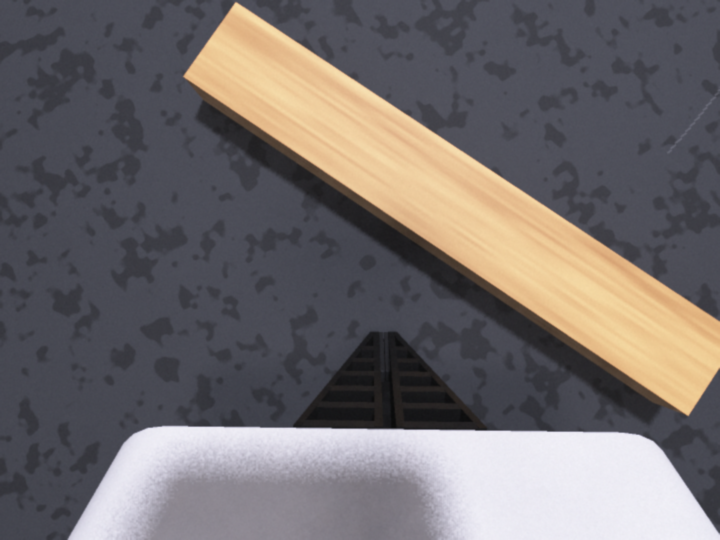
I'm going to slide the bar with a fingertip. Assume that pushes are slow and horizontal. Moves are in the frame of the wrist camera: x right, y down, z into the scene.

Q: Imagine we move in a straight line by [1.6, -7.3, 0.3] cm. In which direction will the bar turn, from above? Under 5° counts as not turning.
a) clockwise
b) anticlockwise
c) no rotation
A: a

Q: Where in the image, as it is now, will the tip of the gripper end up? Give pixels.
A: [427, 131]

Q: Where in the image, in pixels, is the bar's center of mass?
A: [450, 208]
